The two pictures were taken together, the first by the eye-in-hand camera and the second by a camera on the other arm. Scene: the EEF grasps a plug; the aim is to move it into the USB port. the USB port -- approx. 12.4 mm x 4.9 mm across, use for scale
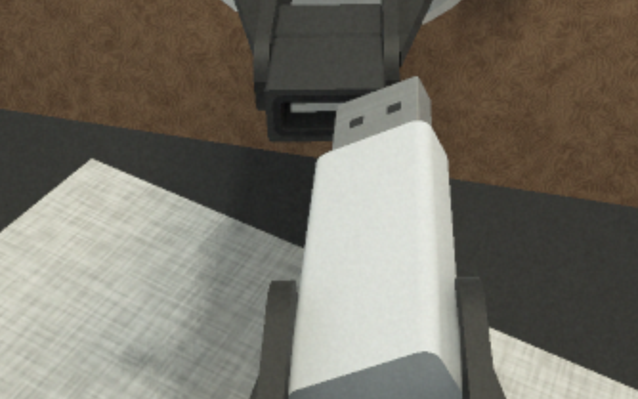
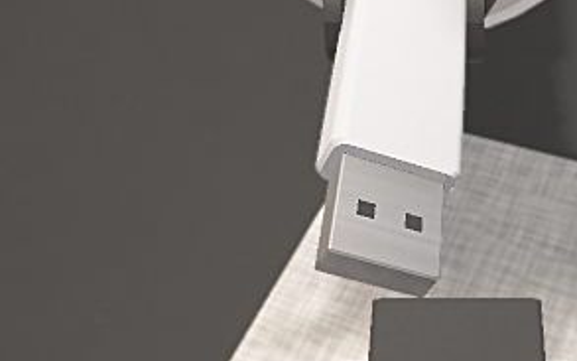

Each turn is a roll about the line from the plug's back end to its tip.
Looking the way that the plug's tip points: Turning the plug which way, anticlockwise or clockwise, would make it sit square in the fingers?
Clockwise

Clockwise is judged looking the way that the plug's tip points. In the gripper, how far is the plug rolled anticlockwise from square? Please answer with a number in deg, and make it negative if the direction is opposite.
24.6

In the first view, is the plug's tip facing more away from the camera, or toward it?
Away
